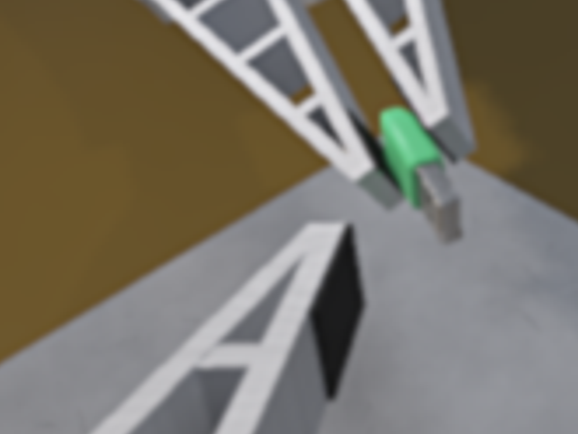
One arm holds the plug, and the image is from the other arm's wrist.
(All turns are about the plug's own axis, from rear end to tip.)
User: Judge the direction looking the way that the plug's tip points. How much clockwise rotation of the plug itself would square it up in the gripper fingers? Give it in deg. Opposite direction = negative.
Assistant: 28
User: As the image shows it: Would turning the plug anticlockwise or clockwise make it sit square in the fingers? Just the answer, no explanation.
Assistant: Anticlockwise
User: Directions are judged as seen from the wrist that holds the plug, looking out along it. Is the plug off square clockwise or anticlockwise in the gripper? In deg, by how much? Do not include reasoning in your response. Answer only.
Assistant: 28° anticlockwise
